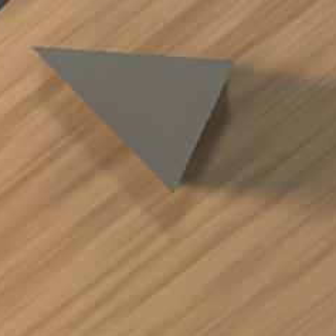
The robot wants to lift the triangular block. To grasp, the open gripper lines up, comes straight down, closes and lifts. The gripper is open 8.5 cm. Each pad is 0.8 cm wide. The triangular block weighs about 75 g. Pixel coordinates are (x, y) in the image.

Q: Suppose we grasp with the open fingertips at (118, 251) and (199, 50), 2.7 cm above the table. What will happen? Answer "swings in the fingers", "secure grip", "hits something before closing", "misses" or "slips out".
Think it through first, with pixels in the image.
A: Way in: clear.
The fingers overlap it by 1.5 cm from their tips.
Width at the pads: 5.1 cm
Once gripped, the pads press on it about 20° from head-on.
Weight: about 75 g
Center of mass: (146, 99), 1.2 cm horizontally from the middle of where it's gripped
The pads can hold that.
Answer: secure grip
